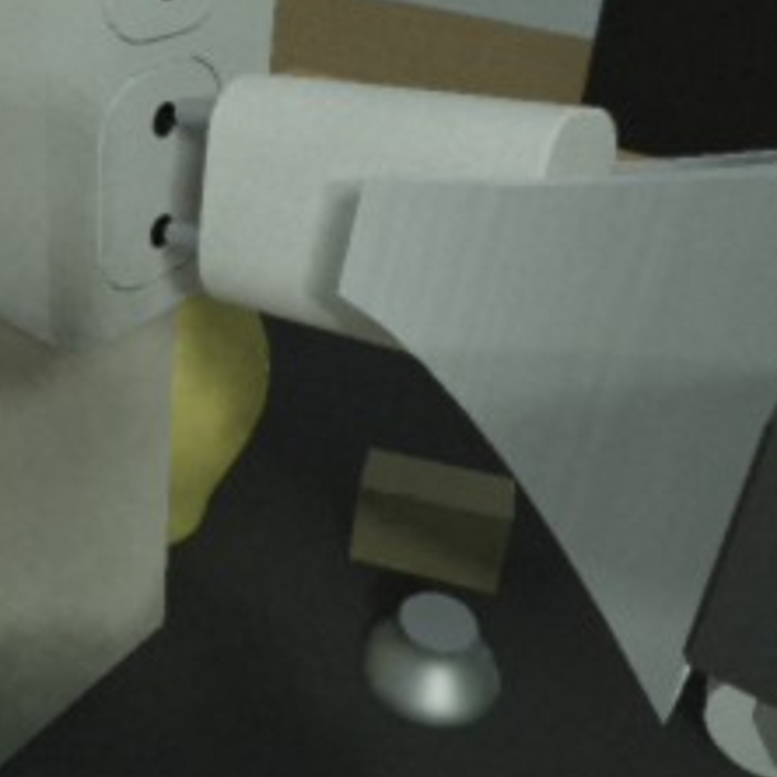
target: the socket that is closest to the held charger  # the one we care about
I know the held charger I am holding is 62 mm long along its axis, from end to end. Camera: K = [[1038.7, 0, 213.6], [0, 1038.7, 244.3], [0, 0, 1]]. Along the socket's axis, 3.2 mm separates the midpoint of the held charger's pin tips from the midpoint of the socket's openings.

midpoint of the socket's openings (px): (163, 176)
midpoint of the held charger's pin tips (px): (176, 172)
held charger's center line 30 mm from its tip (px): (341, 202)
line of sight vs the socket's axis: 53 degrees
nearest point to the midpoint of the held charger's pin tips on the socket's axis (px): (178, 182)
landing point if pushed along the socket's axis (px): (161, 166)
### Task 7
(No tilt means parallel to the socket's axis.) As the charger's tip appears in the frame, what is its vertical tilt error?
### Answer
Tip tilted down
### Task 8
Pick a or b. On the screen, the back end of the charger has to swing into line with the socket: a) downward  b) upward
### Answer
a
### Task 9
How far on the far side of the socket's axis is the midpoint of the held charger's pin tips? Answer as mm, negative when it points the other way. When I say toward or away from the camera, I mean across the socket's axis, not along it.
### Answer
-1
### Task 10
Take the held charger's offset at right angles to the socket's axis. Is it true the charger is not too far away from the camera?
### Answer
Yes
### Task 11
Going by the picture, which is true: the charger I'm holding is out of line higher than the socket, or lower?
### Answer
higher
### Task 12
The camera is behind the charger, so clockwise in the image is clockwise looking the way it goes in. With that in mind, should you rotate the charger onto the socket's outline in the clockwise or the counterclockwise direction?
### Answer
Rotate it in the counterclockwise direction.
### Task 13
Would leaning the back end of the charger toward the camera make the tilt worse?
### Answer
Yes
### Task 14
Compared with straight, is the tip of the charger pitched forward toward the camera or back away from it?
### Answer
The tip is pitched back away from the camera.
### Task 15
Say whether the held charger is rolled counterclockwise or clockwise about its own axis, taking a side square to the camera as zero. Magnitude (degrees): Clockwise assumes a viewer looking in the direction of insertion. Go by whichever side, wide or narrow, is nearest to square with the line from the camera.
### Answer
counterclockwise, 9 degrees
